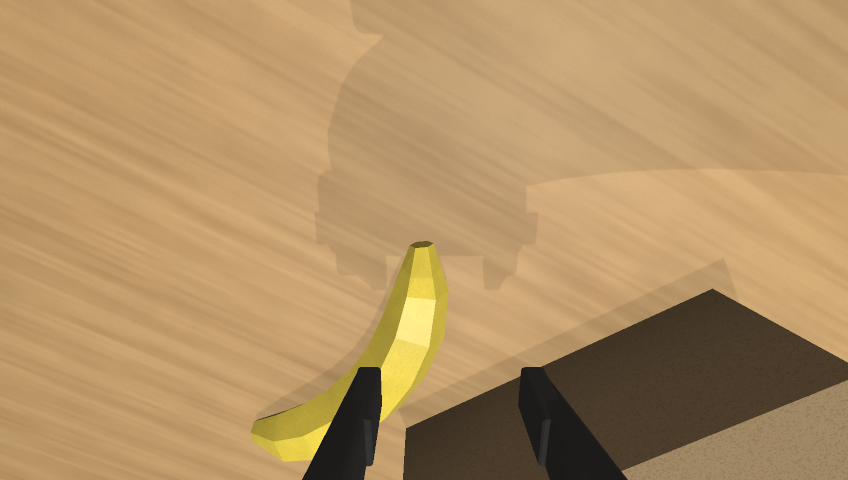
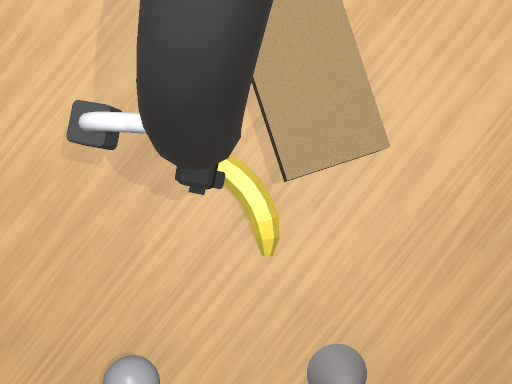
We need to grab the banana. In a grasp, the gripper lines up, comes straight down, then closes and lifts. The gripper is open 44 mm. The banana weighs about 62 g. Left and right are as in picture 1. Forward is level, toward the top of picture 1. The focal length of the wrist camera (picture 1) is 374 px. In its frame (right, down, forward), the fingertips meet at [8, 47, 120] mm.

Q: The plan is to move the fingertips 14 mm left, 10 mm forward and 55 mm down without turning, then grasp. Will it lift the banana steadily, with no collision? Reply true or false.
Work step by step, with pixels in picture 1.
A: Open fingertips: [362, 289] and [459, 289]
Their height above the table: 6 mm
Way in: clear.
The fingers overlap it by 18 mm from their tips.
Width at the pads: 27 mm
Once gripped, the pads press on it about 10° from head-on.
Weight: about 62 g
Center of mass: [365, 379], 51 mm horizontally from the middle of where it's gripped
The pads can hold that.
Answer: true
